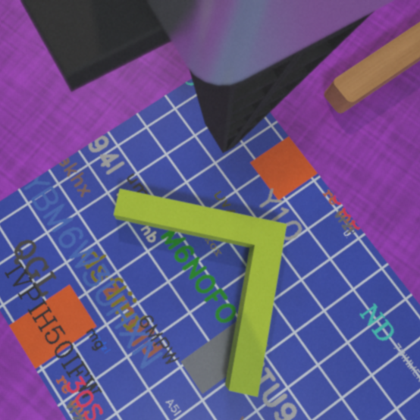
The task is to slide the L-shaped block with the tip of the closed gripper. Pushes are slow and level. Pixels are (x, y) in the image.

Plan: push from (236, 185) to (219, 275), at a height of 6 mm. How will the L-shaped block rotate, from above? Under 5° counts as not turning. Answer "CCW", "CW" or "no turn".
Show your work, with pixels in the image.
In the image, it goes mostly down.
The center of mass is at (222, 263).
The push's line passes through the center of mass.
Pushing down, through the center of mass, slides it with almost no turn.
Answer: no turn
